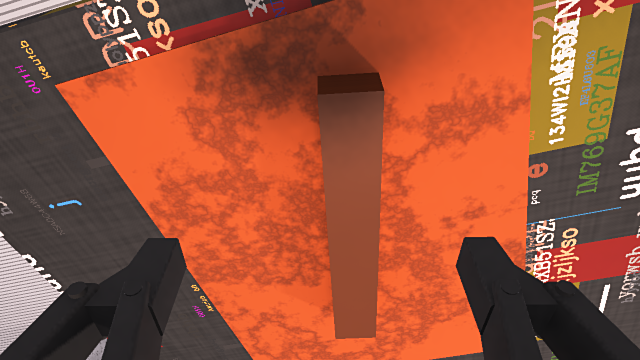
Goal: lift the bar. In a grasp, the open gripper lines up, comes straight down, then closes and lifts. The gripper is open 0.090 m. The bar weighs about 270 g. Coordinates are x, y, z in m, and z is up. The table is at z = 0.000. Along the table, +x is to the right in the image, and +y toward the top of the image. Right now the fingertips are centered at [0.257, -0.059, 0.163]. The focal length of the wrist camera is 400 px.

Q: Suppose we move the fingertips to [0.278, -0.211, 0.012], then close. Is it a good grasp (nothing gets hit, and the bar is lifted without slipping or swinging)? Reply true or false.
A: true

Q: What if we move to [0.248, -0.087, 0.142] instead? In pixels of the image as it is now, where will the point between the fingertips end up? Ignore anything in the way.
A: [298, 262]

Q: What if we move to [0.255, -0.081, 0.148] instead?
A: [316, 263]

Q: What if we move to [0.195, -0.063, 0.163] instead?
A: [133, 260]

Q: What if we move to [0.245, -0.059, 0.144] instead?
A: [288, 213]
